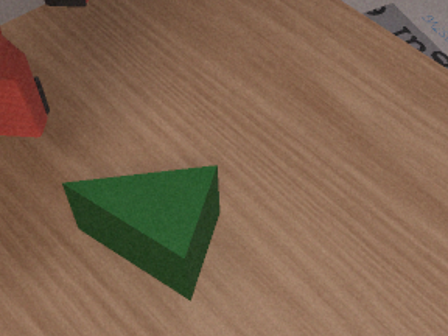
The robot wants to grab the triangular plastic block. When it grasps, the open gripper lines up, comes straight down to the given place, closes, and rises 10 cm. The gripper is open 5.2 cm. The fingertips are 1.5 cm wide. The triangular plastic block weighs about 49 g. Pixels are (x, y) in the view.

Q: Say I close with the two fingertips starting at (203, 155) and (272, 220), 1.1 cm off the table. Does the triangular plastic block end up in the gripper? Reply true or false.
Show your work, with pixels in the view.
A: Way in: clear.
Between the pads: nothing. They close 0.3 cm to the side of it.
Answer: false
